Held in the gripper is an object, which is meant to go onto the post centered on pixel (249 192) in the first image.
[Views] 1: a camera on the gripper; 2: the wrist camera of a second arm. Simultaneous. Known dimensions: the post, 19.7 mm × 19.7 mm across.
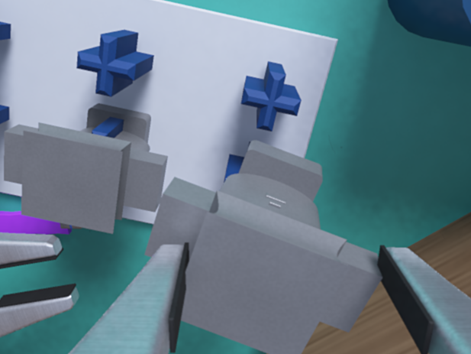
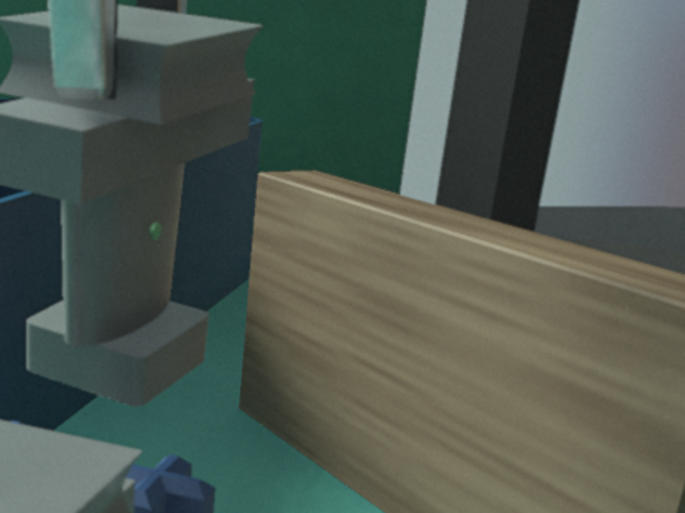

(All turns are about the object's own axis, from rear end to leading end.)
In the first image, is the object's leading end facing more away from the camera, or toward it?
Away
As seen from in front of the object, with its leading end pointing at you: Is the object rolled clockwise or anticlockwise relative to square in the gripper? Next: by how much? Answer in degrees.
18° anticlockwise
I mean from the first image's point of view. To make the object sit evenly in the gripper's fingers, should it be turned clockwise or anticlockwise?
Anticlockwise
